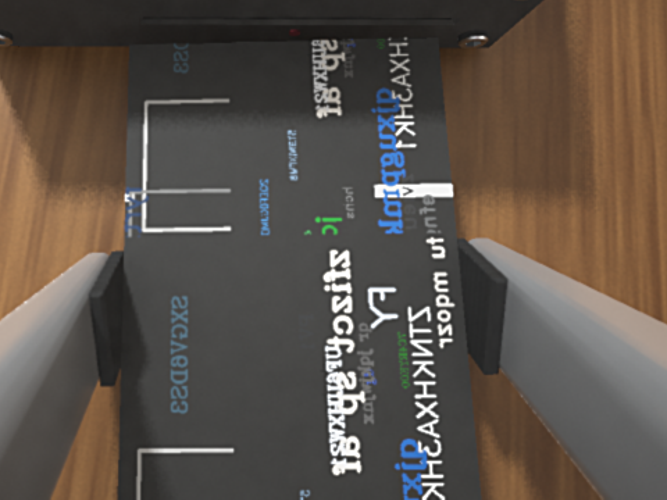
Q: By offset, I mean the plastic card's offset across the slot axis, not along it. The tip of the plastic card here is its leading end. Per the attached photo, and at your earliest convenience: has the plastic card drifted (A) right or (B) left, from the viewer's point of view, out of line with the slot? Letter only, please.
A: B
